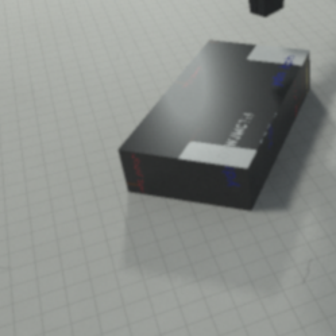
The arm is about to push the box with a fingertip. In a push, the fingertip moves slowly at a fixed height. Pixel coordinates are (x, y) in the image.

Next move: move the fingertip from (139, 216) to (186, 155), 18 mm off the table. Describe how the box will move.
It slides along with almost no turn.
